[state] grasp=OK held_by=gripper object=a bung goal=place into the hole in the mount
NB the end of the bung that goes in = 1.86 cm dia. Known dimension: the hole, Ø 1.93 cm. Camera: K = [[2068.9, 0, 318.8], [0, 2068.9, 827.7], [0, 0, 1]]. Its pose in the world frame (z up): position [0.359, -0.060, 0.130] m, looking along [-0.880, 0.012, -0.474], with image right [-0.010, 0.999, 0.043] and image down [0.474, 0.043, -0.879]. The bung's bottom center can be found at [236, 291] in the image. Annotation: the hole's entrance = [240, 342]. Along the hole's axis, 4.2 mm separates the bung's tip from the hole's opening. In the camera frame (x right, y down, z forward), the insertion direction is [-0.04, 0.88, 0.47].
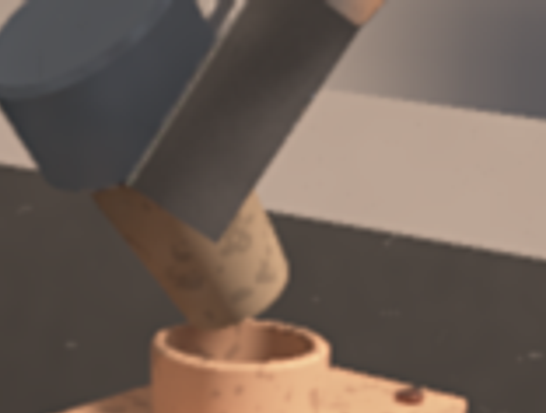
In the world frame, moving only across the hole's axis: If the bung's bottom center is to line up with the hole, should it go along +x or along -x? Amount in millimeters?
+x, 8.6 mm
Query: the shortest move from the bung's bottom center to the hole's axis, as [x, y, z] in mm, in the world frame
[8.6, 0.9, 0.0]
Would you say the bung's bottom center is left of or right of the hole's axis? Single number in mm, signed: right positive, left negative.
-0.6
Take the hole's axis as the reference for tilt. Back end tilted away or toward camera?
toward
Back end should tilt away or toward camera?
away
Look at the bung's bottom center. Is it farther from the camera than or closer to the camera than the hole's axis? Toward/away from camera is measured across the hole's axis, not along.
Farther
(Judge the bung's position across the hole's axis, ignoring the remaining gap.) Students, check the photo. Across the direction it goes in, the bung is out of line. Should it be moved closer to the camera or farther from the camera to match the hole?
Closer
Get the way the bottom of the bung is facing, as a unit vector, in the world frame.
[-0.34, 0.45, -0.82]
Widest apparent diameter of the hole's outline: 154 px
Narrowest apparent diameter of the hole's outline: 41 px
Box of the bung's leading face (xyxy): [187, 252, 287, 330]
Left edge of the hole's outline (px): [163, 339]
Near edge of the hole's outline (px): [239, 363]
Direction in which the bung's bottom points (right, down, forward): [0.42, 0.58, 0.70]
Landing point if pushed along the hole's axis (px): [236, 324]
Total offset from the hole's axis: 8.7 mm
